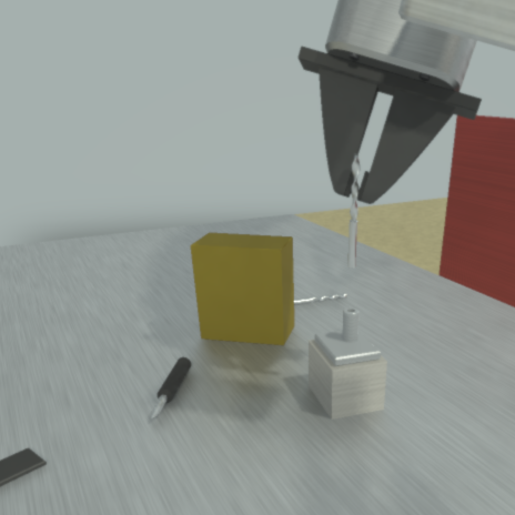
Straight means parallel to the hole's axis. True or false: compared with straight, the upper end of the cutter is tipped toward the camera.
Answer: True
